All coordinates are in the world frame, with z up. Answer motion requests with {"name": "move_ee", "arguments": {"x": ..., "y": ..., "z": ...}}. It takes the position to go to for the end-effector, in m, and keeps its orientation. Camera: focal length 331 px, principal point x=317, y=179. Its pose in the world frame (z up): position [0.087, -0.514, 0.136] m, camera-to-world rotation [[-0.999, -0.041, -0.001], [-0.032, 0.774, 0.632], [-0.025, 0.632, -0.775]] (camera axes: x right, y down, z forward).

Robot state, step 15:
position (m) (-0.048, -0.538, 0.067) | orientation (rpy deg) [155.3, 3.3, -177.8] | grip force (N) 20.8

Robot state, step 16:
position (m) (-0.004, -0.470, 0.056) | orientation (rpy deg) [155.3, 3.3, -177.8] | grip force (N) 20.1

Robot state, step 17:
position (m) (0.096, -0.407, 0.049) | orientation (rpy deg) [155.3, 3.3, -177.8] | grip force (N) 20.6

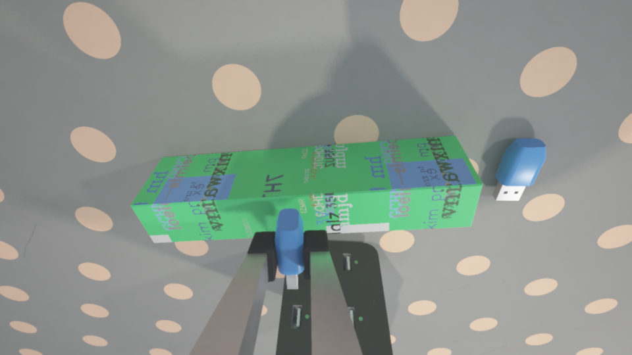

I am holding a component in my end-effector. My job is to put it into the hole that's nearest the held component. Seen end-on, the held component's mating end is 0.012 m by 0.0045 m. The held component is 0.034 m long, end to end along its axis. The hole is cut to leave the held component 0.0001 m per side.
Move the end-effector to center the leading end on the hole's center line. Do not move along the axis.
{"name": "move_ee", "arguments": {"x": 0.095, "y": -0.407, "z": 0.047}}

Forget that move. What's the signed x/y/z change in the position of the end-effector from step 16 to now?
(0.100, 0.063, -0.007)
